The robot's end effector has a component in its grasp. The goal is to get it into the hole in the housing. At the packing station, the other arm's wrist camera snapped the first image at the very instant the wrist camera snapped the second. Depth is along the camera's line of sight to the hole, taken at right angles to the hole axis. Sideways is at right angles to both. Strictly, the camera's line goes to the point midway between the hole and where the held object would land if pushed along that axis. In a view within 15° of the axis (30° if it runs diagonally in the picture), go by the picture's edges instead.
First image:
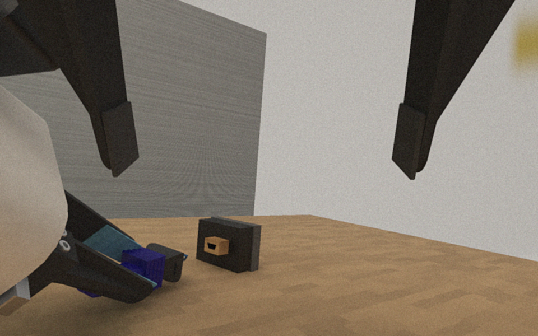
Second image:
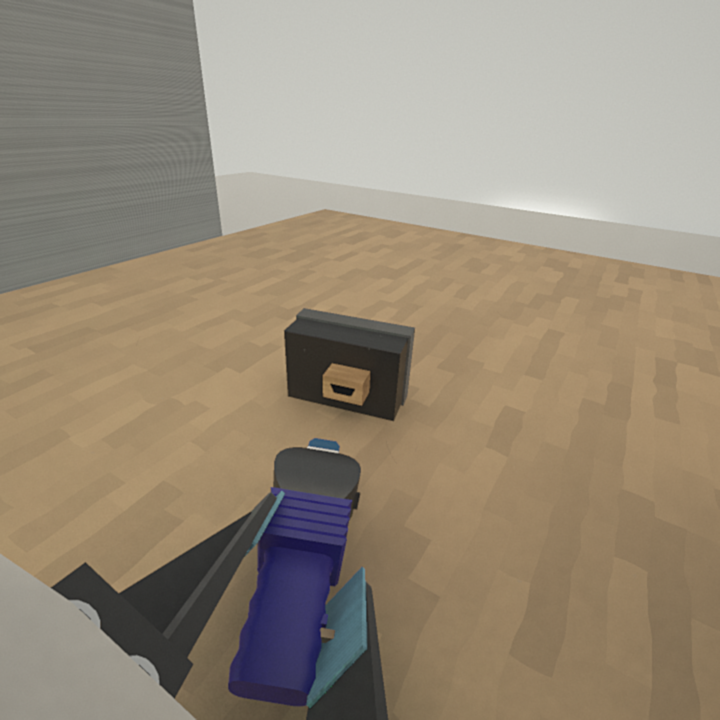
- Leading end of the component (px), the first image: x=183, y=255
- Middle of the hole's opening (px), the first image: x=211, y=246
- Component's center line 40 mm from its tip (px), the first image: x=141, y=269
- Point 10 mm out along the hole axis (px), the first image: x=201, y=247
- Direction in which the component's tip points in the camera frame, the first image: [0.45, 0.02, 0.89]
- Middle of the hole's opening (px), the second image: x=342, y=390
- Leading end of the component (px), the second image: x=325, y=442
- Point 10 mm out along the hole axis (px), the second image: x=333, y=403
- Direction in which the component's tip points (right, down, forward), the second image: [0.09, -0.53, 0.85]
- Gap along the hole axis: 31 mm
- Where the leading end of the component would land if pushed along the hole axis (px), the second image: x=352, y=397
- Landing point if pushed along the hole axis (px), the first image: x=215, y=250

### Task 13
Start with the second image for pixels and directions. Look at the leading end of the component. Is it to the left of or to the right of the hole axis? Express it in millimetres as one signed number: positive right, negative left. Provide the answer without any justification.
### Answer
5

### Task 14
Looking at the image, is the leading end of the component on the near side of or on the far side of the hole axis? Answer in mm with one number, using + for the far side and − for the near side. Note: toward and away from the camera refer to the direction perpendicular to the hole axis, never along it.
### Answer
0

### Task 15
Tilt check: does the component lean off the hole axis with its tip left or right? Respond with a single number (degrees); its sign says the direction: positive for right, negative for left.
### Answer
-13

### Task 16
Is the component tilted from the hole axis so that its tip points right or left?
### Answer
Left
